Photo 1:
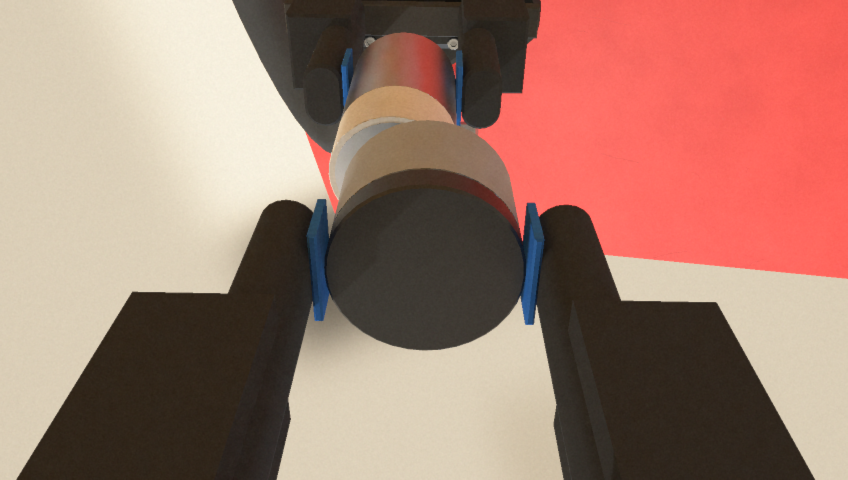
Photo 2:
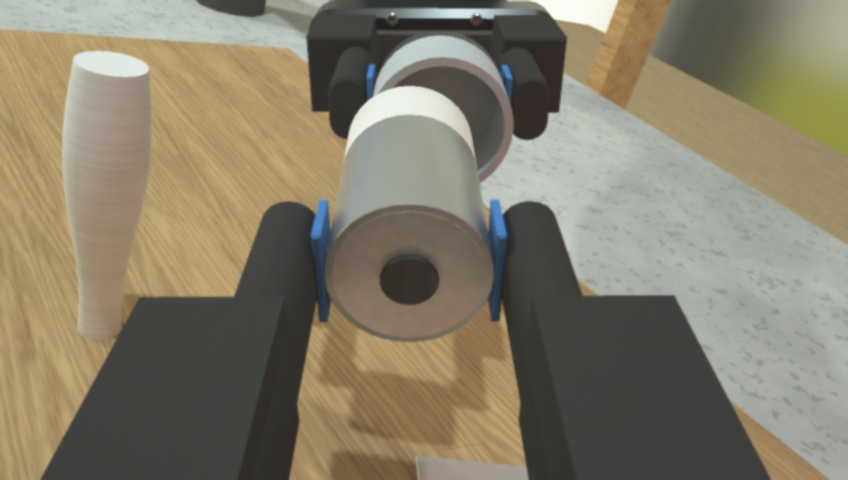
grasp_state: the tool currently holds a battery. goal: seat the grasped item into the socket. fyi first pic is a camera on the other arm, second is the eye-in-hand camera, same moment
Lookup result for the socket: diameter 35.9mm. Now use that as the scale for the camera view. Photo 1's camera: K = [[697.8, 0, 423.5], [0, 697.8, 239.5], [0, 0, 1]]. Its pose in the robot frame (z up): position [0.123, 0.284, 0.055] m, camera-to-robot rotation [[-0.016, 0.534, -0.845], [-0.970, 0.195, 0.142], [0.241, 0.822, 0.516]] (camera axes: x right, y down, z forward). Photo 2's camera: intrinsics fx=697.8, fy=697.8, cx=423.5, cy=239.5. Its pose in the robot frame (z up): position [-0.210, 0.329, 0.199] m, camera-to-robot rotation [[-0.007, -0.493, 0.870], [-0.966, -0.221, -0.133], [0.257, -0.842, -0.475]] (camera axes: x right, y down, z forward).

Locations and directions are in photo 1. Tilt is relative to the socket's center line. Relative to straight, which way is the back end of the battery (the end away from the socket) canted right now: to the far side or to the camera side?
Camera side
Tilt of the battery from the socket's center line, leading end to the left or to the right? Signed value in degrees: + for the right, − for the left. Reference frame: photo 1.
0
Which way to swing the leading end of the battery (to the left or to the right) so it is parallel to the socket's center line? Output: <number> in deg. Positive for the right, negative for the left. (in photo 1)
0
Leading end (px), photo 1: (393, 176)
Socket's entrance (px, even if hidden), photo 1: (426, 200)
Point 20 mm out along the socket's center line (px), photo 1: (427, 163)
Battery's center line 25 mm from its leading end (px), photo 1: (398, 131)
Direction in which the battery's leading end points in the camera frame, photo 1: [-0.02, 0.58, -0.82]
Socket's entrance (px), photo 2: (441, 129)
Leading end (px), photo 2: (410, 145)
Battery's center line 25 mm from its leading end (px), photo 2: (409, 189)
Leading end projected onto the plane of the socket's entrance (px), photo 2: (410, 129)
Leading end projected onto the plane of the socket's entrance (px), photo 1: (390, 199)
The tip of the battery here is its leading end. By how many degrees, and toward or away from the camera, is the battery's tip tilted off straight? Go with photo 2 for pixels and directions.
3 degrees, toward the camera.
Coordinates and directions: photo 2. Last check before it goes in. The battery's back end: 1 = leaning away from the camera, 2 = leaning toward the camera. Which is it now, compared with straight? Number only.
1
